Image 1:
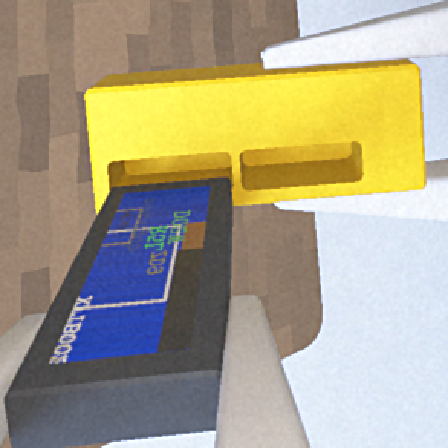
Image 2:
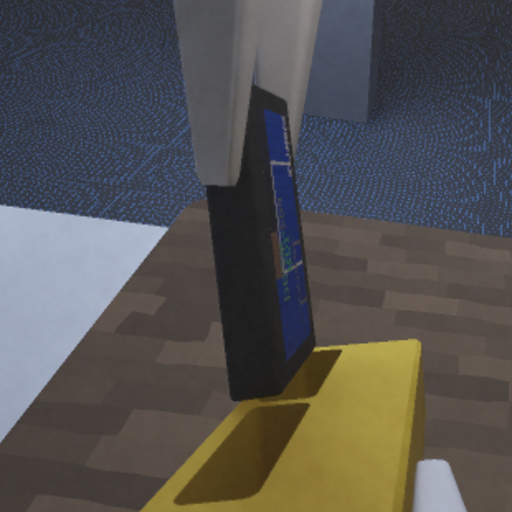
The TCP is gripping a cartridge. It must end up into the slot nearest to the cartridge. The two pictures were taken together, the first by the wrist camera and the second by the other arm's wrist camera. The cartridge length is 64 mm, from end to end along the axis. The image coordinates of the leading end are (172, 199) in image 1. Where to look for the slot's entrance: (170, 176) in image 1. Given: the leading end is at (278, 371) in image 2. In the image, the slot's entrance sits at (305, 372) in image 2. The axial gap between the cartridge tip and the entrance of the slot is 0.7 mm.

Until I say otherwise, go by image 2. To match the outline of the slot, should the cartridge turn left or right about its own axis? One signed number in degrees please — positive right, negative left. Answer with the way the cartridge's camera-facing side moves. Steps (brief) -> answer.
Across its leading end, its midline runs from (257, 374) to (299, 368)
Matched to the slot, that would run from (257, 374) to (299, 368)
So it's rolled about 0°
Answer: 0
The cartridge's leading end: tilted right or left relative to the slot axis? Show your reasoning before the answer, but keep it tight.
Leading end at (278, 371)
50 mm back along its center line: (252, 153)
If it were straight, that would be at (267, 151)
The difference has a component of 14.4 px left
At about 4.63 px/mm, that's 14.4 / 4.63 = 3.1 mm
Its tail end leans asin(3.1 / 50) = 4° that way, so its leading end points right
Answer: Right
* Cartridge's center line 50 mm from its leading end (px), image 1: (135, 342)
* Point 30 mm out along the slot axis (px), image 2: (298, 239)
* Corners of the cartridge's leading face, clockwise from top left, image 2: (277, 352), (315, 347), (280, 395), (232, 402)
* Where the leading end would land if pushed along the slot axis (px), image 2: (279, 374)
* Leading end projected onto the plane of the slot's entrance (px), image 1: (172, 197)
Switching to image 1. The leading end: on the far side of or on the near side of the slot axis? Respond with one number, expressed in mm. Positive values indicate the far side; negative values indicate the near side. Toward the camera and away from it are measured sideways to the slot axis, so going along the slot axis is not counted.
+5.5
